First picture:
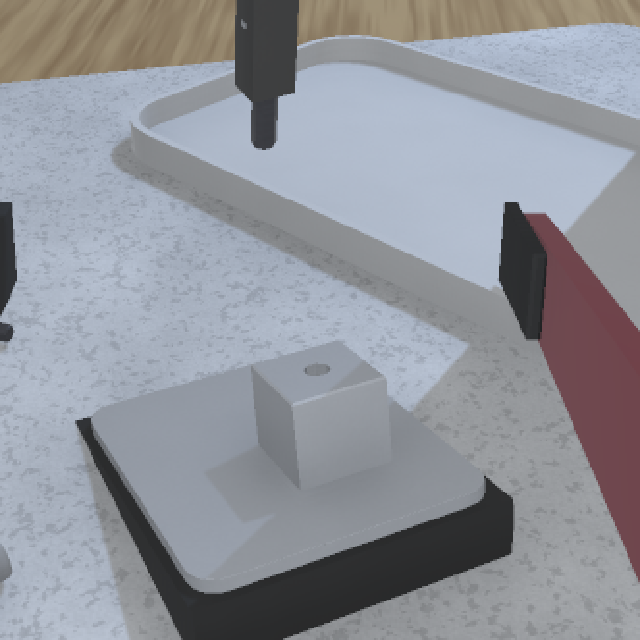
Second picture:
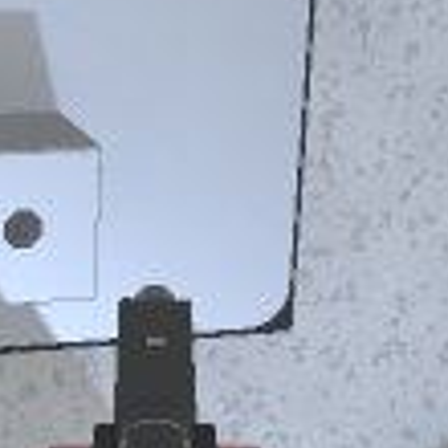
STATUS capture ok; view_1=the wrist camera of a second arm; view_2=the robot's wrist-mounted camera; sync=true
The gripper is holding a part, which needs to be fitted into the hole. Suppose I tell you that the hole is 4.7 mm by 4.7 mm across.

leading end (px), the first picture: x=263, y=144
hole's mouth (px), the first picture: x=316, y=369
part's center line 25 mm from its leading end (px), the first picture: x=266, y=13
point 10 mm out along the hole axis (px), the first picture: x=312, y=319
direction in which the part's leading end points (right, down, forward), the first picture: [-0.02, 0.81, 0.58]
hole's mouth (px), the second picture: x=23, y=229
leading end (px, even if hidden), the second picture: x=154, y=302
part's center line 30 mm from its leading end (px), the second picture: x=154, y=409
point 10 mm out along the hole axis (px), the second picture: x=48, y=255
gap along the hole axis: 44.1 mm
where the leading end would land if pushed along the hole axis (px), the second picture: x=27, y=179
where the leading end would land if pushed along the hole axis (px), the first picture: x=286, y=377

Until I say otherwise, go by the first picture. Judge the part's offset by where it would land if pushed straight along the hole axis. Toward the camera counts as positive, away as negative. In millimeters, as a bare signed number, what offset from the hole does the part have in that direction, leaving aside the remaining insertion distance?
2.0

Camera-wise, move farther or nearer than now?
Farther

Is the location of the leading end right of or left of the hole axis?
left

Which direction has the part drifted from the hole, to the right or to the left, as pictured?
It has drifted to the left.

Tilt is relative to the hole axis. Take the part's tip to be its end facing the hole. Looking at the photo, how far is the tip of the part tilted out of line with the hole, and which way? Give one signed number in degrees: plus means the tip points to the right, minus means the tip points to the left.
-6.2°

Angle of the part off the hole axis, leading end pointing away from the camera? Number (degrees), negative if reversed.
18.6

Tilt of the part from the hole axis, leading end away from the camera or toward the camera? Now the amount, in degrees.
away, 18.6°

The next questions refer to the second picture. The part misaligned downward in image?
No

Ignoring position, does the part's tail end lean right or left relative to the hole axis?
left

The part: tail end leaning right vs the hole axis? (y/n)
no
